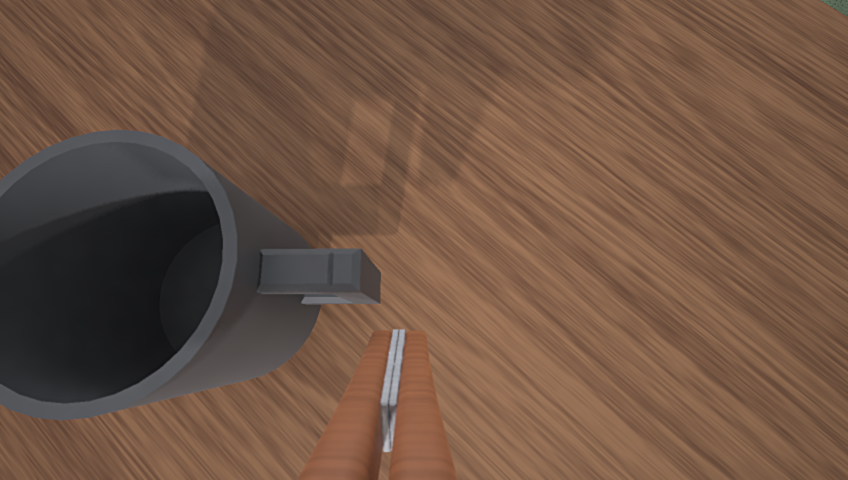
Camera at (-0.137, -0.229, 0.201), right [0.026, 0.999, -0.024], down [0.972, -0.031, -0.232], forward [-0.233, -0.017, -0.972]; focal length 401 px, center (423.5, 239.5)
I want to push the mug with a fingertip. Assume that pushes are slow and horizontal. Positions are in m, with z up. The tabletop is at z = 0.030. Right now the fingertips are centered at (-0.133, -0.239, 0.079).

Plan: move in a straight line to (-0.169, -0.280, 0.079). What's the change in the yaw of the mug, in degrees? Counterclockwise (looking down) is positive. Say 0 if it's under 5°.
24

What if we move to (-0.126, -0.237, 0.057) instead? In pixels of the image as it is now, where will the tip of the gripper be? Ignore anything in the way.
(411, 371)

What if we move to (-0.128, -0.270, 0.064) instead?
(311, 368)

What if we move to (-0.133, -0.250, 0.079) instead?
(364, 350)

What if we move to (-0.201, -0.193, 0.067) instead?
(529, 150)
